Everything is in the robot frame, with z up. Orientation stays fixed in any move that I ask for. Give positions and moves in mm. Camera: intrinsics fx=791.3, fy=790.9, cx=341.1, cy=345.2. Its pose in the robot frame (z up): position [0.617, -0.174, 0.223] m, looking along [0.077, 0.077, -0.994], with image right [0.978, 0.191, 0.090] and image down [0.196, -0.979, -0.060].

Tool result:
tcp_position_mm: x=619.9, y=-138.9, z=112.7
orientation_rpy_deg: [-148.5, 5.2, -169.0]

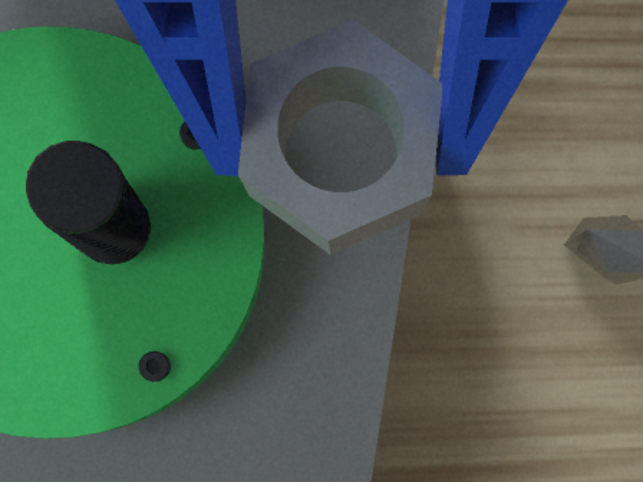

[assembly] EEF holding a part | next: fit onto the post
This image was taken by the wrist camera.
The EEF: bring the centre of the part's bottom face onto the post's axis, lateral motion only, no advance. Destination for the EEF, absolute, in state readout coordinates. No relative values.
x=578.5, y=-148.4, z=112.7
